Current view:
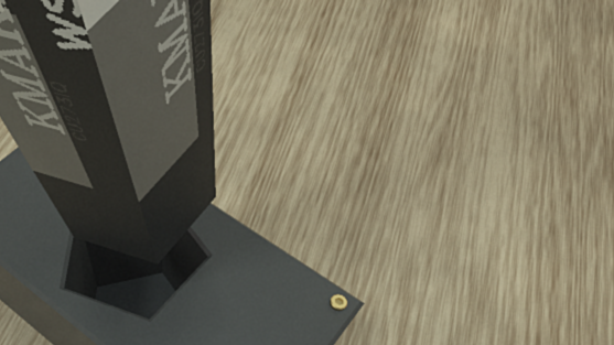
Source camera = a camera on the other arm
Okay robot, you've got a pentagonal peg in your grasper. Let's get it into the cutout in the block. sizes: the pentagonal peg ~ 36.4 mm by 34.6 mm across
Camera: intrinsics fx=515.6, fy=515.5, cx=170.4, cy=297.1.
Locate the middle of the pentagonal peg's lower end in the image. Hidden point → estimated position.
x=139, y=198

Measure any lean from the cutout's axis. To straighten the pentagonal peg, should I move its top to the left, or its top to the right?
Top to the right

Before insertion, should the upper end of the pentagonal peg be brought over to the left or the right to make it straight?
right

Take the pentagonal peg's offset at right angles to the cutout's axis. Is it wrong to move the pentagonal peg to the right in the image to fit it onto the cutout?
Yes

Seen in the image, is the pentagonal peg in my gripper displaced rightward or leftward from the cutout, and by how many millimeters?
Rightward, 3 mm

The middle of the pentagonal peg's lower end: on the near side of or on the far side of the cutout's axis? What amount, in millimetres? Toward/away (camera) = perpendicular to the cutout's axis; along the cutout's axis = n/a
far side, 3 mm

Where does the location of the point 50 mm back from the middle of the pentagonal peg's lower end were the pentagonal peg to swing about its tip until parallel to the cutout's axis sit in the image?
x=125, y=10

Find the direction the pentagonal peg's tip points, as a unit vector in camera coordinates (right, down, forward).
[0.10, 0.34, 0.94]

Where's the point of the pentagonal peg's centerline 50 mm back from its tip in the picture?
x=92, y=38

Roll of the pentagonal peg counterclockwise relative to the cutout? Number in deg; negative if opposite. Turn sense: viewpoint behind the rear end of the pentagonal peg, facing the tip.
0.0

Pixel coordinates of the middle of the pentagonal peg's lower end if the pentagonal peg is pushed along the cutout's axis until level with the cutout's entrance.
x=143, y=240

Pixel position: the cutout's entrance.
x=131, y=250

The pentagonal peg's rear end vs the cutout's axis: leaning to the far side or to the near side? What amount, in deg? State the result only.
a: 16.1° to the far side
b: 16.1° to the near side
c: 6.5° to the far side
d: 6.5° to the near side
d
